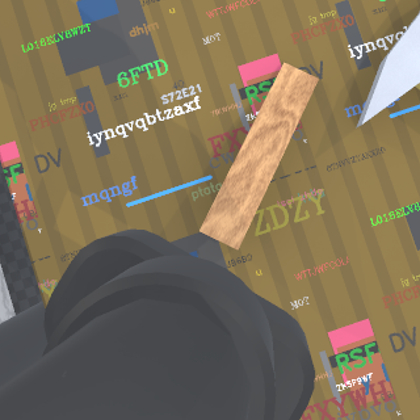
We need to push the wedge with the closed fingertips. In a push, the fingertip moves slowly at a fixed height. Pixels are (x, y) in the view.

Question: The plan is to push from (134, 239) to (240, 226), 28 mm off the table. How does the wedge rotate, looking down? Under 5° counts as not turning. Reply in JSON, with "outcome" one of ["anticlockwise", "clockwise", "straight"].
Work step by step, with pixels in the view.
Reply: In the view, it goes mostly right.
The center of mass is at (250, 175).
The push's line passes below the center of mass.
Pushing right, below the center of mass, turns it counterclockwise.
Answer: {"outcome": "anticlockwise"}
